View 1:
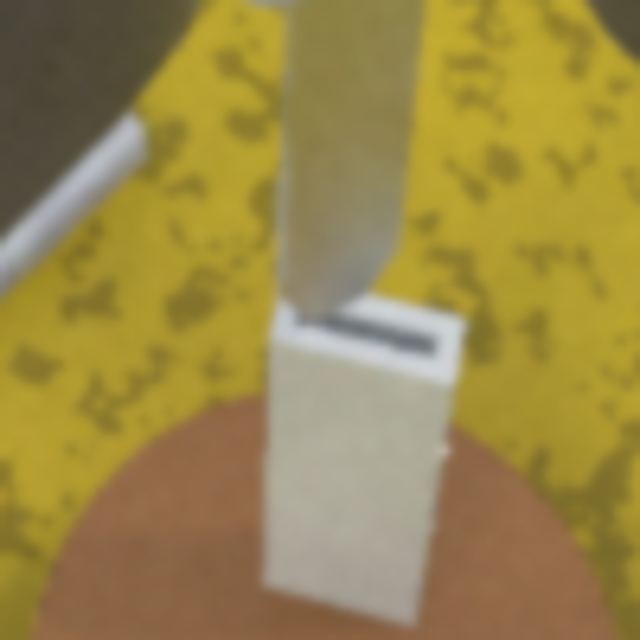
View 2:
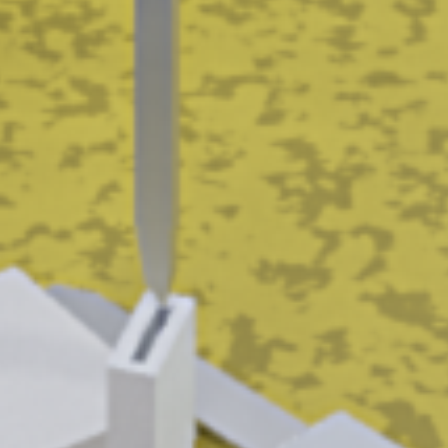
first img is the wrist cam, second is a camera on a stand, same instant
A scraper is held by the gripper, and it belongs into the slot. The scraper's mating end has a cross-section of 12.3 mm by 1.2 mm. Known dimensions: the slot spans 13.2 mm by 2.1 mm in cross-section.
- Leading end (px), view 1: (335, 308)
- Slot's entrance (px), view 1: (367, 329)
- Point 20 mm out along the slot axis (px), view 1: (377, 229)
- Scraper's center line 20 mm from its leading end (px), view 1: (342, 206)
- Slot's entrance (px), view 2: (151, 331)
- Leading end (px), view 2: (155, 294)
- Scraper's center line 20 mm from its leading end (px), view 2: (156, 163)
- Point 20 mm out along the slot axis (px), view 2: (151, 200)
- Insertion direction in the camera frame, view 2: [0.03, 0.93, 0.36]
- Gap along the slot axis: 3.6 mm
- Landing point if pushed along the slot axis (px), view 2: (155, 317)
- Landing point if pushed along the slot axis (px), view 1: (334, 325)

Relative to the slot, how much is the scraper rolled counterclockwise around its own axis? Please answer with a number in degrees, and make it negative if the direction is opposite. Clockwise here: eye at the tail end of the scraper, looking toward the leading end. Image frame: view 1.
40.0

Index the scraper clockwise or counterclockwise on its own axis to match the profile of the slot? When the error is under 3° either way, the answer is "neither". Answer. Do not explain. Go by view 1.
Clockwise
